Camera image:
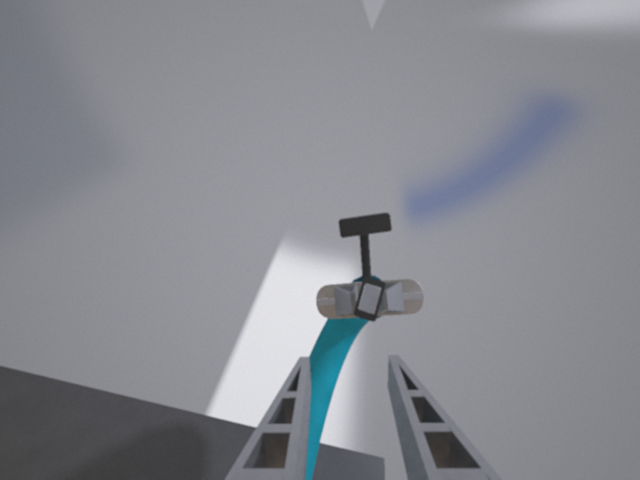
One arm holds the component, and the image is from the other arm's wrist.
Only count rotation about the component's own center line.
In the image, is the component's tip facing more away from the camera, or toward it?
Toward
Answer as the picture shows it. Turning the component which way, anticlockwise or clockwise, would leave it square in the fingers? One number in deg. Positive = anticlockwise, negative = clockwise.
21.2
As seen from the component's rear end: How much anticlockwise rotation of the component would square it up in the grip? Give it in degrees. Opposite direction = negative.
-21.2
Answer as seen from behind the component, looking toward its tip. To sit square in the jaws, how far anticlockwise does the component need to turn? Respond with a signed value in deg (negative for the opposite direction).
-21.2
